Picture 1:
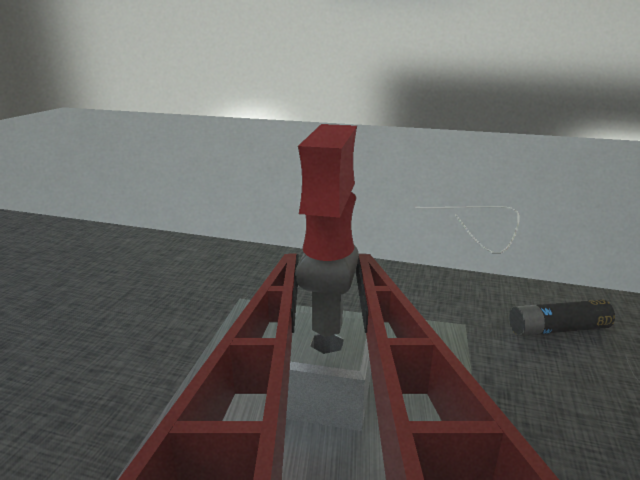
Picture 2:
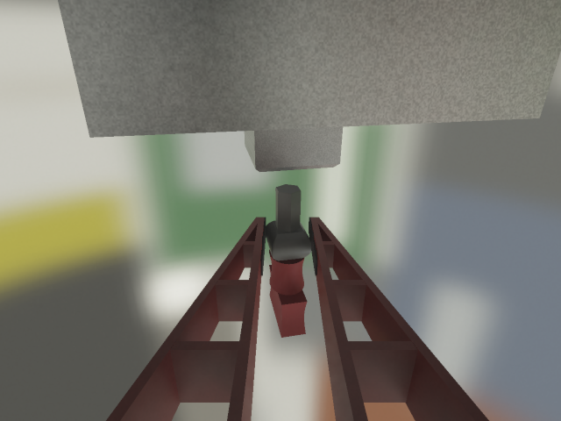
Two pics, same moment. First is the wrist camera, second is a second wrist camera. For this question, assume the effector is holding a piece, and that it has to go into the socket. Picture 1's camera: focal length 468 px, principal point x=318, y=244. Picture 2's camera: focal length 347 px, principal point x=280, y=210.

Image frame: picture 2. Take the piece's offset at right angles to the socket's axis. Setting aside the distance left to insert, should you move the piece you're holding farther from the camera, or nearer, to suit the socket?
Farther
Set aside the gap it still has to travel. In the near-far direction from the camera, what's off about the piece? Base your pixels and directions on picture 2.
It's too near the camera.
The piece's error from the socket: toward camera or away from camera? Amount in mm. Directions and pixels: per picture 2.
Toward camera, 5.3 mm.
